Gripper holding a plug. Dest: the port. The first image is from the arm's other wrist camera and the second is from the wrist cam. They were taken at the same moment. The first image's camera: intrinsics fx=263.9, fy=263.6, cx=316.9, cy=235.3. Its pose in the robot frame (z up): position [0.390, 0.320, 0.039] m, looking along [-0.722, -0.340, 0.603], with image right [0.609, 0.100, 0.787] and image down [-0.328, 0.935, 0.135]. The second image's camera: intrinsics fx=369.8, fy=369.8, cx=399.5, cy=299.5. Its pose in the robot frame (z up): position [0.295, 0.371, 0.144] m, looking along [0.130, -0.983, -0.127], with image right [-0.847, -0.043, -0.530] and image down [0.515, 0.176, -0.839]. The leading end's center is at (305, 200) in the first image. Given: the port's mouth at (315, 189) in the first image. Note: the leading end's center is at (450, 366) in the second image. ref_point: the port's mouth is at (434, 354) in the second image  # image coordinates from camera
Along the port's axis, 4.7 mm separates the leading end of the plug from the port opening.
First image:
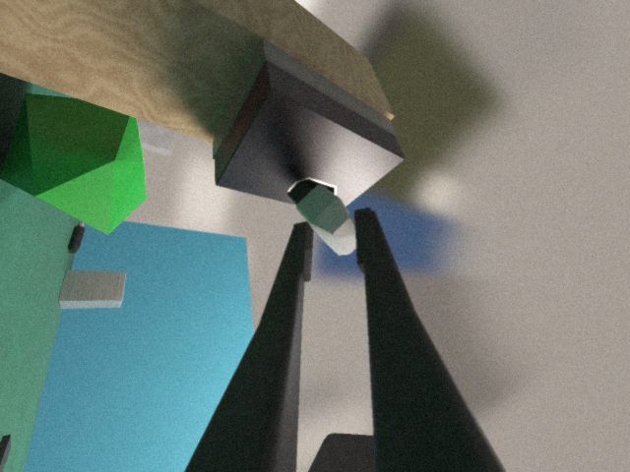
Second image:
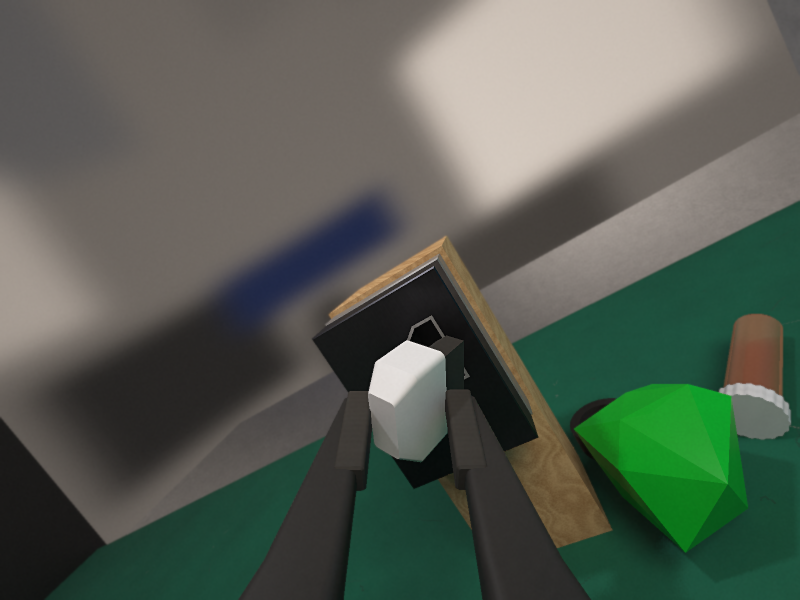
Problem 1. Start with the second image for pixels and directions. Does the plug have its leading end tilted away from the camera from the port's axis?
No
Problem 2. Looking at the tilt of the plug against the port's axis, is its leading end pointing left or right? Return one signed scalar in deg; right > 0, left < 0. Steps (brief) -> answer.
Leading end at (450, 366)
30 mm back along its center line: (385, 424)
If it were straight, that would be at (446, 421)
The difference has a component of 60.7 px left
At about 4.26 px/mm, that's 60.7 / 4.26 = 14.2 mm
Its rear end leans asin(14.2 / 30) = 28° that way, so its leading end points right
Final answer: 28
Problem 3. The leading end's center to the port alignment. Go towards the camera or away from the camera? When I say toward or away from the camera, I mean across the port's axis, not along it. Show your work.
The second image: leading end at (450, 366), port at (434, 354)
The first image: leading end at (305, 200), port at (315, 189)
Let g be the gap along the axis, d the offset away from the second image's camera, and s the offset to the right in the second image
s ≈ 5.2 mm
In the second image it looks 2.4 mm out along the axis: 0.39 g + 0.92 d - 0.05 s = 2.4
In the first image it looks 3.7 mm out along the axis: 0.81 g - 0.58 d + 0.08 s = 3.7
Solving: g = 4.7 mm, d = 0.9 mm
Final answer: Towards
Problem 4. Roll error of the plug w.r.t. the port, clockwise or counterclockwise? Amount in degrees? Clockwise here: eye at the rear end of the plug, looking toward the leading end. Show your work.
Across its leading end, its midline runs from (437, 361) to (464, 371)
Matched to the port, that would run from (439, 369) to (462, 363)
So it's rolled about 32° clockwise
Final answer: 32 degrees clockwise
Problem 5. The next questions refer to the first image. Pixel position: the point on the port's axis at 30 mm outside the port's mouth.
(329, 248)
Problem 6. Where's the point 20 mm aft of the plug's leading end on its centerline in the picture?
(332, 222)
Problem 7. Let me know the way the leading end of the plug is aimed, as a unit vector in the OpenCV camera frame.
[-0.55, -0.54, 0.64]
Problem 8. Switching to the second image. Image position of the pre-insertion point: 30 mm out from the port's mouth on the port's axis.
(425, 403)
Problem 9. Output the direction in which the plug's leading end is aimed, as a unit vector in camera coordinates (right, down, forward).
[0.62, -0.35, 0.70]
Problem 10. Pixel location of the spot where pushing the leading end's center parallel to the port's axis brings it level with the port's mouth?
(451, 359)
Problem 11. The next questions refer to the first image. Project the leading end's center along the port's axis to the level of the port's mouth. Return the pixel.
(304, 192)
